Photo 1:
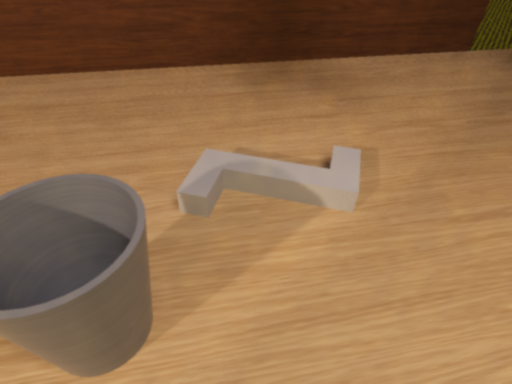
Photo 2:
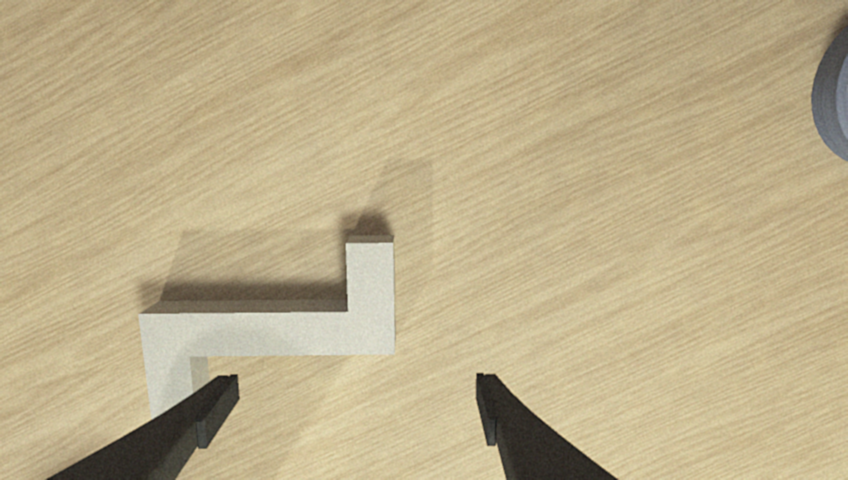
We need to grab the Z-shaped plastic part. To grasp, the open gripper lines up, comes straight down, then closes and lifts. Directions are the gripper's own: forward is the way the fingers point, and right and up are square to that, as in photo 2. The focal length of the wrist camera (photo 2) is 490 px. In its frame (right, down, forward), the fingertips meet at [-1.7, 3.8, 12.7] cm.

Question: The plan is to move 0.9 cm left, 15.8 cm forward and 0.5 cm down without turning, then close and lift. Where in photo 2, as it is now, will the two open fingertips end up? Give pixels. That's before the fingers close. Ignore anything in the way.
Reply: [319, 259] and [425, 259]

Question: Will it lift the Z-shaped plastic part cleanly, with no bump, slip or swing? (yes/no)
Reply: yes
